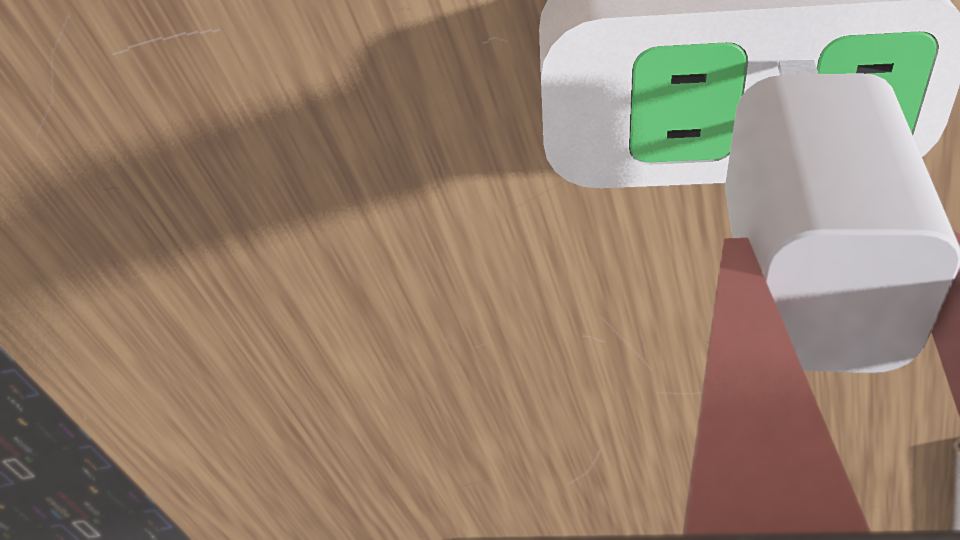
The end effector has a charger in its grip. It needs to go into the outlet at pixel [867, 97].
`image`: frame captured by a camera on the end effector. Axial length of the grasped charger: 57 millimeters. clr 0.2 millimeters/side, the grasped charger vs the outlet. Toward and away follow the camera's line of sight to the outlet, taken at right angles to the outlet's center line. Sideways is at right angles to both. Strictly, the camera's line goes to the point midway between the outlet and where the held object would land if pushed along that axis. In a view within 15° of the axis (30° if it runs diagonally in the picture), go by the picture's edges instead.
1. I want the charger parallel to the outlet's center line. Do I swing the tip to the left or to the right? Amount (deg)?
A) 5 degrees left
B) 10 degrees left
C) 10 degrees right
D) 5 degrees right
A

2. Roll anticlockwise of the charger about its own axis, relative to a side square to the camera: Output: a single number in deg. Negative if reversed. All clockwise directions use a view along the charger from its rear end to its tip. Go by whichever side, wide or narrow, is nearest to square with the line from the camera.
-21

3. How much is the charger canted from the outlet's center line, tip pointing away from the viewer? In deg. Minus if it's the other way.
0

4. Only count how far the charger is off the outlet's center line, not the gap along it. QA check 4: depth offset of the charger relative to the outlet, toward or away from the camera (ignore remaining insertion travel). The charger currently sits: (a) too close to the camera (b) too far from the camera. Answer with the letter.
a

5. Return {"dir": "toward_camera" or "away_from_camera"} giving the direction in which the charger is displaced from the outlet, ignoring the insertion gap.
{"dir": "toward_camera"}

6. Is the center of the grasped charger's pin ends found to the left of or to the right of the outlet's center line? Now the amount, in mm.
12 mm left

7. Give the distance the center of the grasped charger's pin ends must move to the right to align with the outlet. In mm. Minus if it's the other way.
+12

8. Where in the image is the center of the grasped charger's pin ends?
[789, 91]

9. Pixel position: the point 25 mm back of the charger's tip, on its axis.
[811, 172]

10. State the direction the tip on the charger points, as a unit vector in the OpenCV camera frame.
[0.10, -0.70, 0.70]

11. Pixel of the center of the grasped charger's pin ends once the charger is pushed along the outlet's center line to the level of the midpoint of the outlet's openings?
[787, 85]

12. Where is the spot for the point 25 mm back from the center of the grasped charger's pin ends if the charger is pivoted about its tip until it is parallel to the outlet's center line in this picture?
[823, 166]
